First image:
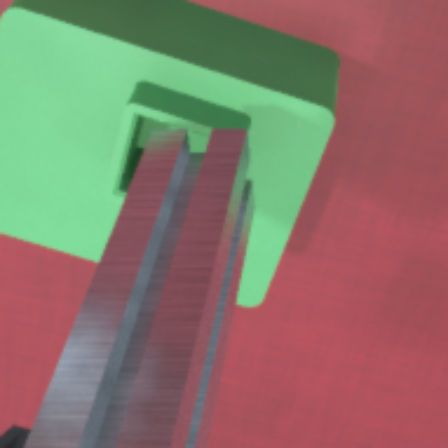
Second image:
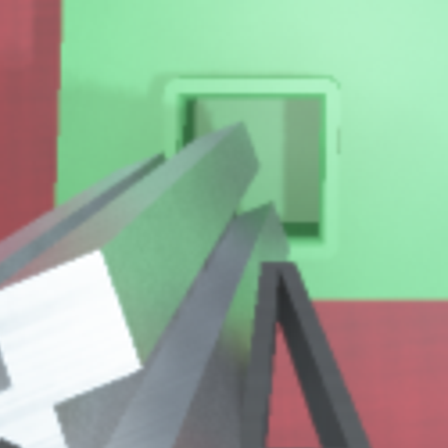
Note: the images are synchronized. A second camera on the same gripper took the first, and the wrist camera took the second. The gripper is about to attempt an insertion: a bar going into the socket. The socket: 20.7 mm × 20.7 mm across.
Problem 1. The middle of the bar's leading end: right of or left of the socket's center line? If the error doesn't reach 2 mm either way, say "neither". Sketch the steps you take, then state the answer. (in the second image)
Tip at [203, 209], socket at [250, 168]
Gap along the axis ≈ 4.2 mm
Pushed straight in, it lands at [205, 205]
Its miss has a component of 44.2 px left
Scale that way ≈ 6.66 px/mm
Offset = 44.2 / 6.66 = 6.6 mm
Final answer: Left

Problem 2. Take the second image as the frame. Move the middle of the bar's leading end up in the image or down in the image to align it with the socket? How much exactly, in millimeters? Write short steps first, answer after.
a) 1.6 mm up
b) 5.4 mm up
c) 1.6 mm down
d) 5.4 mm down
Tip at [203, 209], socket at [250, 168]
Gap along the axis ≈ 4.2 mm
Pushed straight in, it lands at [205, 205]
Its miss has a component of 37.0 px down in the image
Scale that way ≈ 6.8 px/mm
Offset = 37.0 / 6.8 = 5.4 mm
Final answer: b

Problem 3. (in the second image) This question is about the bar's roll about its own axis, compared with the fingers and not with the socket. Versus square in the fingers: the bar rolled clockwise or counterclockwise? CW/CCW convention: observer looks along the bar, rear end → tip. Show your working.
Across its tip, its midline runs from [180, 145] to [226, 274]
Square in the fingers, that would run from [205, 140] to [200, 279]
So it's rolled about 22° counterclockwise
Final answer: Counterclockwise

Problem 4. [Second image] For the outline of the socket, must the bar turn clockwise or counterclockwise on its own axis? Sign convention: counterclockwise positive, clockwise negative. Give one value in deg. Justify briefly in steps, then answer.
Across its tip, its midline runs from [180, 145] to [226, 274]
Matched to the socket, that would run from [205, 140] to [201, 279]
So it's rolled about 21° counterclockwise
Final answer: -21

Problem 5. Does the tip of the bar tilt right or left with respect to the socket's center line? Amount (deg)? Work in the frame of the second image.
0°
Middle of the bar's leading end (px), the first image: [204, 169]
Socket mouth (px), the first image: [172, 169]
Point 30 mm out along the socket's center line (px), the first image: [143, 253]
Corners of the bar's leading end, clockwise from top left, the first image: [152, 129], [247, 128], [255, 208], [165, 208]
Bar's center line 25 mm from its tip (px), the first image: [184, 240]
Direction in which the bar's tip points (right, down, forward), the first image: [0.08, -0.53, 0.84]
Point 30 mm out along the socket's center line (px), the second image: [236, 190]
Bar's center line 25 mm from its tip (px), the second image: [185, 232]
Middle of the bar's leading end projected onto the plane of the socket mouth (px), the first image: [208, 159]

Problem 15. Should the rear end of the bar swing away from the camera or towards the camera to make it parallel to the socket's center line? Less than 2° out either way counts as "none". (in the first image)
none

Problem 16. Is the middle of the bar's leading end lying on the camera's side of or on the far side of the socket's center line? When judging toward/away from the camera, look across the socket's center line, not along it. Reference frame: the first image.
Camera's side

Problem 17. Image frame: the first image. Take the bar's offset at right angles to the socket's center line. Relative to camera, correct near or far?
Far
